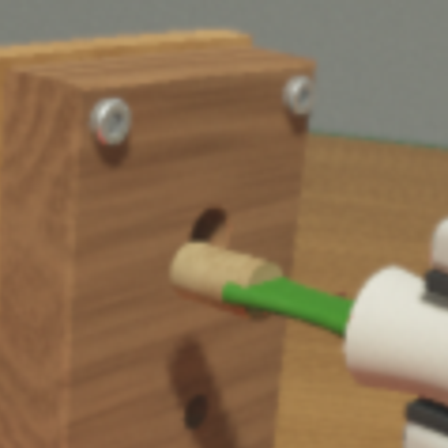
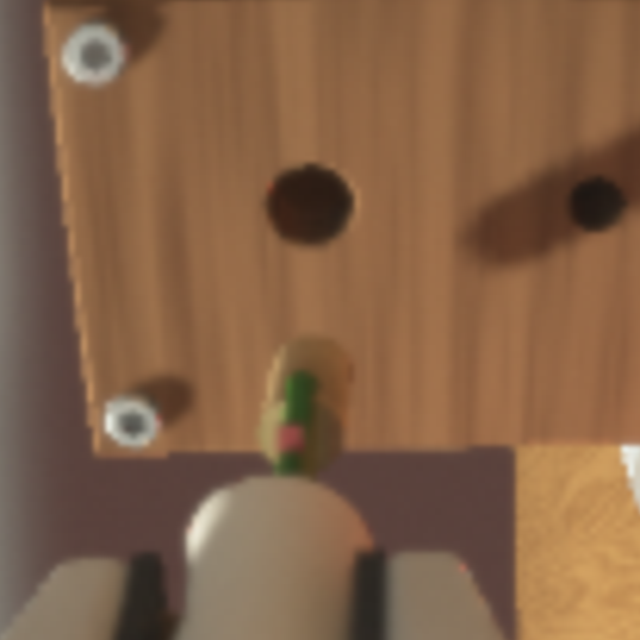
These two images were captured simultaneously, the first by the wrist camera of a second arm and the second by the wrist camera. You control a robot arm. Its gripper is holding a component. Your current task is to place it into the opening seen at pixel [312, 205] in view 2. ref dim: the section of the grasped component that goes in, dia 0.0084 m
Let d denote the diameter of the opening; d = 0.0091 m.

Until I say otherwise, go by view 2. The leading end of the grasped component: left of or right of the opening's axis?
right

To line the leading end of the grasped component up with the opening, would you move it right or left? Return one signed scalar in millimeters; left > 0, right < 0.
2

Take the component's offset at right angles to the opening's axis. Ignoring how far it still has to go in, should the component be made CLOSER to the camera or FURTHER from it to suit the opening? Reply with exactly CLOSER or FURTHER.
CLOSER

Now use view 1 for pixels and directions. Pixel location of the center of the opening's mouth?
[210, 237]

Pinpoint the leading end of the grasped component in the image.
[189, 269]

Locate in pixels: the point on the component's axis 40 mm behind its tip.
[417, 338]

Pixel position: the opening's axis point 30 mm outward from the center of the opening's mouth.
[363, 289]

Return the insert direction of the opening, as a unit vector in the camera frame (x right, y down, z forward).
[-0.82, -0.34, 0.46]

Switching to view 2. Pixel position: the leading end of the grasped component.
[313, 368]

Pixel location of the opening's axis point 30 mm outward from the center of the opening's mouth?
[300, 319]

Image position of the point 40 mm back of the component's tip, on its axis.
[273, 594]

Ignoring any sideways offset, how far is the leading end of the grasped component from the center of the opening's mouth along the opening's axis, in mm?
9 mm

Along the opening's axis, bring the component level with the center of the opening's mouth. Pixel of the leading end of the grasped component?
[316, 332]

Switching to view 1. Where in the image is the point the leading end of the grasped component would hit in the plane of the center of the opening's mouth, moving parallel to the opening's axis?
[144, 253]

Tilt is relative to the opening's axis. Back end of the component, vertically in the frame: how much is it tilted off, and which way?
2°, up

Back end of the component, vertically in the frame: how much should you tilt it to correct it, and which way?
2°, down
